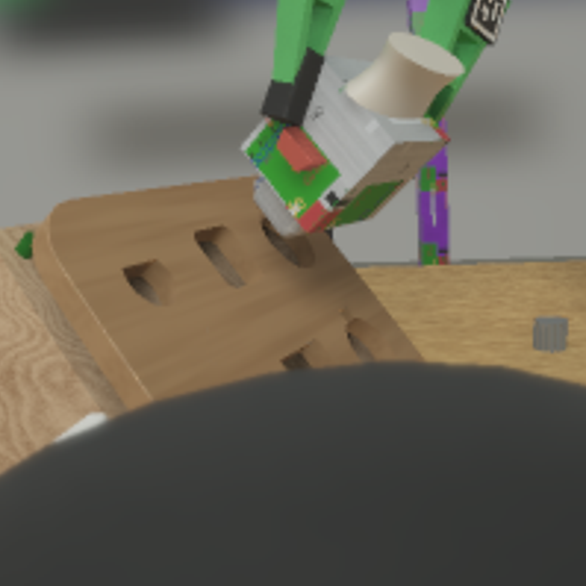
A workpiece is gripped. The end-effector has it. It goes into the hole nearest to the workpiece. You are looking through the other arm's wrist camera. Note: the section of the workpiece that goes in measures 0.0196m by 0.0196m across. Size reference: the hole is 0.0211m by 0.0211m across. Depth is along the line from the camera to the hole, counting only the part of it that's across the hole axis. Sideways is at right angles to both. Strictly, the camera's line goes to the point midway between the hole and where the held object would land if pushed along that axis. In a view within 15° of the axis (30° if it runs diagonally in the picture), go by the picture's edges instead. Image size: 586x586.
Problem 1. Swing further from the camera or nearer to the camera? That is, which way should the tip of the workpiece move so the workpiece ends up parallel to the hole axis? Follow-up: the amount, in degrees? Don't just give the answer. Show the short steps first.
If it were straight, the workpiece would be seen about 66° from end-on
It's seen about 61° from end-on
Its back end leans 66 - 61 = 5° nearer to the camera, so its tip points further from the camera
=> 5° nearer
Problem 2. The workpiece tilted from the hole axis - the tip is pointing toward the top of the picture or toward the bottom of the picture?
down
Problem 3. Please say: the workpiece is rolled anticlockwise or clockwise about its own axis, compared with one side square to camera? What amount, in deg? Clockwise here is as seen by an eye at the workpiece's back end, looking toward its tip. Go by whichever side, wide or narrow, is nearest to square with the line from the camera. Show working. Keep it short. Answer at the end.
Across its tip, its midline runs from x=266, y=193 to x=299, y=235
Square to the camera, that would run from x=262, y=195 to x=303, y=233
So it's rolled about 20° clockwise
=> 20° clockwise
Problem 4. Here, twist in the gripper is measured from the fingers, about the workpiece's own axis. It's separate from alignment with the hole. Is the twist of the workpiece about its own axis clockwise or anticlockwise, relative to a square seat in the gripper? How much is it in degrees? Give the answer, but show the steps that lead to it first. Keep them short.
Across its tip, its midline runs from x=266, y=193 to x=299, y=235
Square in the fingers, that would run from x=272, y=193 to x=292, y=235
So it's rolled about 20° anticlockwise
=> 20° anticlockwise
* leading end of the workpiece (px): x=282, y=214
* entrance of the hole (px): x=229, y=255
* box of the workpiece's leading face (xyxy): [250, 191, 313, 239]
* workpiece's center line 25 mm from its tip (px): x=338, y=153
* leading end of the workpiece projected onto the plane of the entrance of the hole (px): x=233, y=261
